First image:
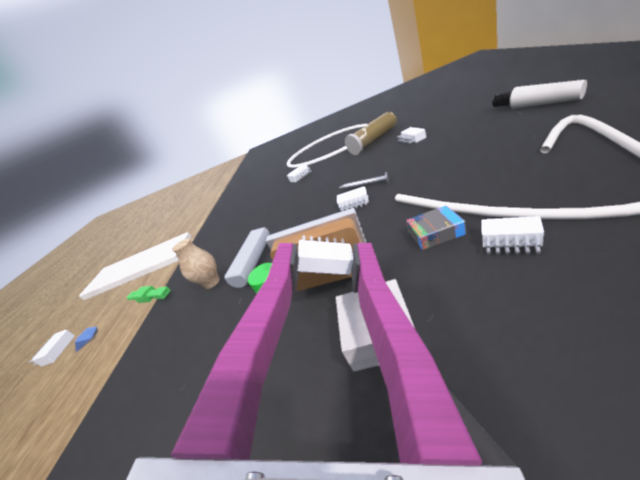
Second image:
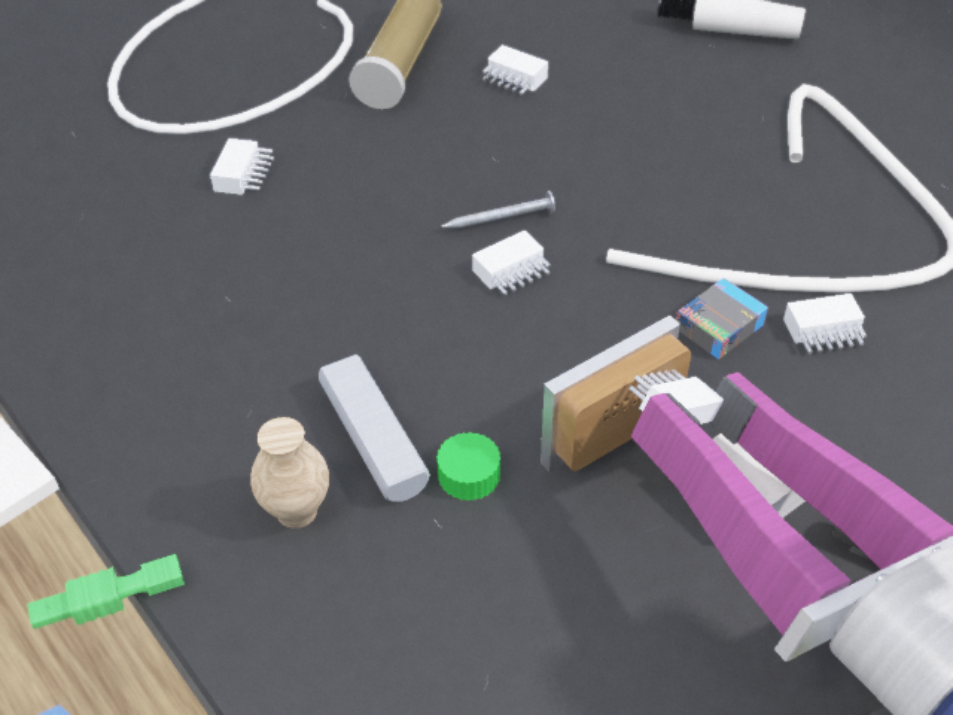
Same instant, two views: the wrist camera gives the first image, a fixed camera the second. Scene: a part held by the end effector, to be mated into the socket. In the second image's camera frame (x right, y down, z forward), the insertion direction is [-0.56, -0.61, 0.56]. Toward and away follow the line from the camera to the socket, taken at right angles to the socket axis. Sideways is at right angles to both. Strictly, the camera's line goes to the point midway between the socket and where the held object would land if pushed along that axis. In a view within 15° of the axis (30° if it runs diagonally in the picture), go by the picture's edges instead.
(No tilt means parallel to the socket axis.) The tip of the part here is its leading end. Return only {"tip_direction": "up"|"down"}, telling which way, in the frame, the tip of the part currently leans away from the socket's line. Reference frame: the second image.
{"tip_direction": "down"}
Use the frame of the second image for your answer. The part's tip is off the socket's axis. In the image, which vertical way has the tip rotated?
Down
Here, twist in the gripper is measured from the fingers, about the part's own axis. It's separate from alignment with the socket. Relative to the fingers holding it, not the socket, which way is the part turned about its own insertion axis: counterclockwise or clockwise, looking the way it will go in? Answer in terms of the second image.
Clockwise
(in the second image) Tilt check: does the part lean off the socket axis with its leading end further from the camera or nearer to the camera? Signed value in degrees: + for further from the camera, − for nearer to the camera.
-2
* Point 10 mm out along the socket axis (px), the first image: [314, 264]
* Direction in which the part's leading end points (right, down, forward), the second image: [-0.63, -0.57, 0.53]
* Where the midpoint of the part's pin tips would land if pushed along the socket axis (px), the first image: [322, 240]
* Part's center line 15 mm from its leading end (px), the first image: [324, 255]
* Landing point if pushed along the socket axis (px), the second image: [649, 377]
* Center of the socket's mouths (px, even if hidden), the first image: [314, 254]
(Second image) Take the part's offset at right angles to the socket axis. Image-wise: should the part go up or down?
Down
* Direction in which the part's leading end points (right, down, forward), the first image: [-0.05, -0.53, 0.84]
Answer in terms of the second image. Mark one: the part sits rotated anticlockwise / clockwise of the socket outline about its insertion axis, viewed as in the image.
clockwise
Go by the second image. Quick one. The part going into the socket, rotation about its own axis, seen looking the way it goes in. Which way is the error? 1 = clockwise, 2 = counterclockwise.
1
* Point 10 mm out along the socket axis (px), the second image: [646, 417]
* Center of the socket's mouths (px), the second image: [630, 401]
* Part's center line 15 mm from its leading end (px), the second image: [678, 400]
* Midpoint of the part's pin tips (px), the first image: [322, 241]
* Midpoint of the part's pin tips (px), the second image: [651, 379]
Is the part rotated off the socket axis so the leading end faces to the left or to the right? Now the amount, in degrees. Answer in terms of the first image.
Left, 4°
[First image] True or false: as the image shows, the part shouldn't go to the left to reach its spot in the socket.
False
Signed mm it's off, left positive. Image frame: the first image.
-5.0 mm
